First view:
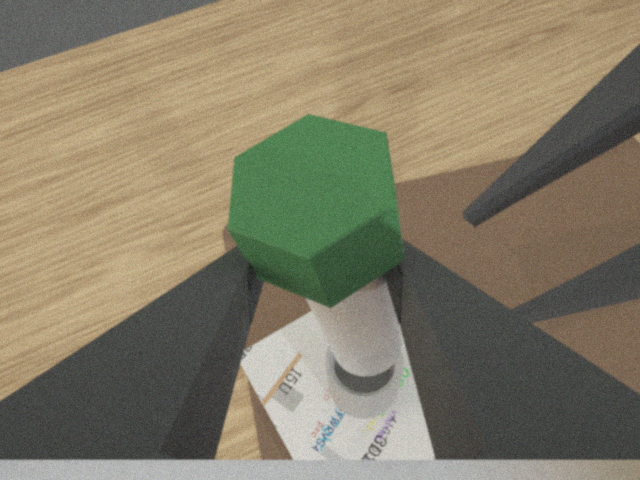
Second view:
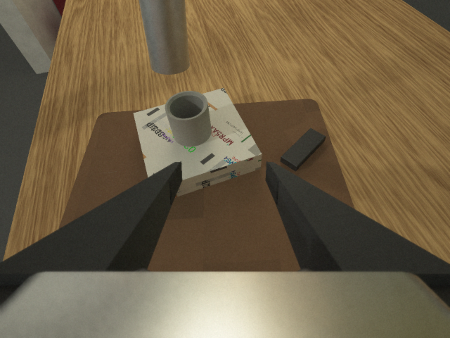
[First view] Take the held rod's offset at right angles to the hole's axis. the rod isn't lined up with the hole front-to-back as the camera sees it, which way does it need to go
back, away from the camera
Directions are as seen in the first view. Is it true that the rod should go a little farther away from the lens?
Yes
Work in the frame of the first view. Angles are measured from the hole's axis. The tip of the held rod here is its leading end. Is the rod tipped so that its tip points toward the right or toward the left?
Its tip points toward the right.
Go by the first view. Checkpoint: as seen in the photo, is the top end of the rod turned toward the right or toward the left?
left
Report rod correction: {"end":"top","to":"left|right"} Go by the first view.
{"end":"top","to":"right"}
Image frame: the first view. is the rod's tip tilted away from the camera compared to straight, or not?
no
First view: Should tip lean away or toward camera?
away
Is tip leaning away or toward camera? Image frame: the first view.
toward
